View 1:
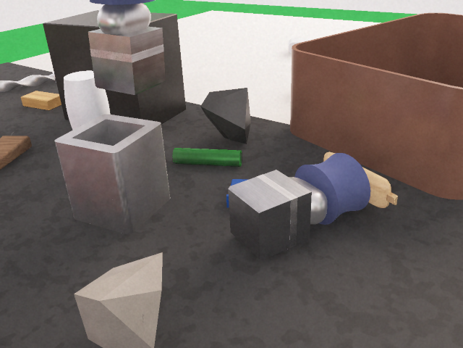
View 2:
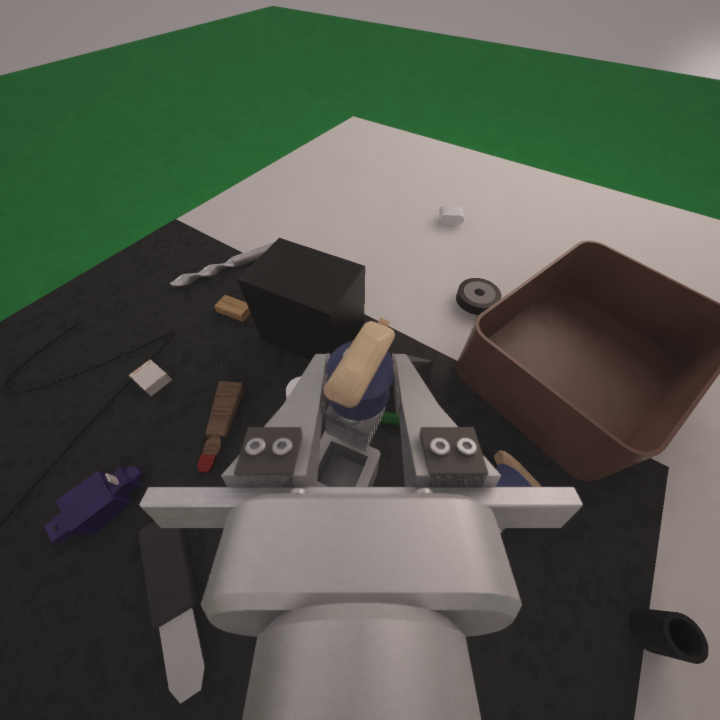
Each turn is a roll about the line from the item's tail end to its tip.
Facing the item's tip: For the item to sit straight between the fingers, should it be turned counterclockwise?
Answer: no
